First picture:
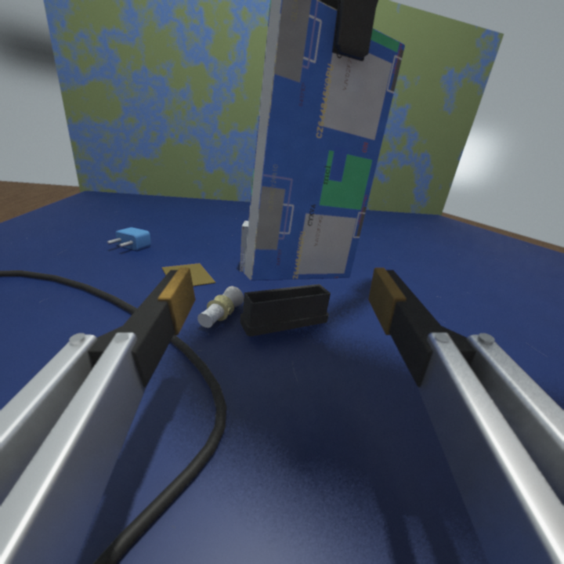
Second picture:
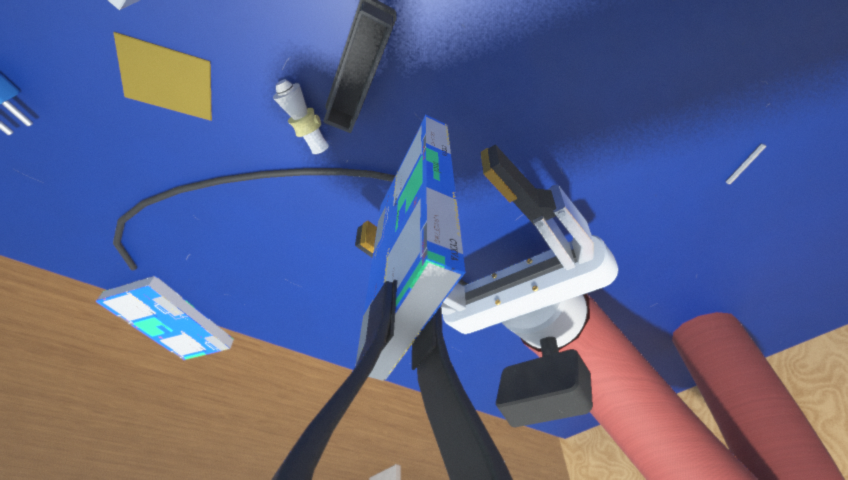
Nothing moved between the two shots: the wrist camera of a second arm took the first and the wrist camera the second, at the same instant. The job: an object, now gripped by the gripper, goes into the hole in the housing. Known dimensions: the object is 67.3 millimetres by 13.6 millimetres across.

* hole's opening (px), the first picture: [288, 292]
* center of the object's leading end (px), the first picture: [299, 275]
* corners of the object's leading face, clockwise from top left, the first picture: [244, 272], [337, 271], [349, 277], [251, 280]
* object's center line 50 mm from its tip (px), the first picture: [314, 190]
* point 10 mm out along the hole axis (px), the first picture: [290, 282]
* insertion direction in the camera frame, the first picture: [-0.11, 0.90, 0.42]
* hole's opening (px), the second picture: [355, 78]
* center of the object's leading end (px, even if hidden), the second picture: [411, 167]
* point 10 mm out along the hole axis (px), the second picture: [353, 84]
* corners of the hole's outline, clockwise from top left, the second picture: [362, 15], [387, 28], [348, 129], [327, 120]
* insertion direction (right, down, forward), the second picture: [-0.03, -0.68, 0.73]
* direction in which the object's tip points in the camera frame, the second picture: [0.00, -0.61, 0.79]
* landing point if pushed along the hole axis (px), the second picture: [411, 136]
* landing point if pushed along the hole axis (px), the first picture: [291, 328]

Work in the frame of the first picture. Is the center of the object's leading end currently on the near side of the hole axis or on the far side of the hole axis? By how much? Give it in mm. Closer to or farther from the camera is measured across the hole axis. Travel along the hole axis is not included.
near side, 51.7 mm

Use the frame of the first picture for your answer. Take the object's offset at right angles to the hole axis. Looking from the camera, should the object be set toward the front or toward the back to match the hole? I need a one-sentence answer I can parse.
It should be set toward the back.

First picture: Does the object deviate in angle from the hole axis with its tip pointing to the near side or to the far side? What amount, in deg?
near side, 5°

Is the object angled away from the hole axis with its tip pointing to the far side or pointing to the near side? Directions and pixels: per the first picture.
near side

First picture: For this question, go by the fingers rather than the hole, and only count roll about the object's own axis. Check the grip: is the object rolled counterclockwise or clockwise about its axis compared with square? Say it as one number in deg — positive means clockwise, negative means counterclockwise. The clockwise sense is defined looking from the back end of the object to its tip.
0

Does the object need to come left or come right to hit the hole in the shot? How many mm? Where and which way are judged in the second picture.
Left, 39.6 mm

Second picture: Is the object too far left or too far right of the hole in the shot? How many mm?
Right, 39.6 mm
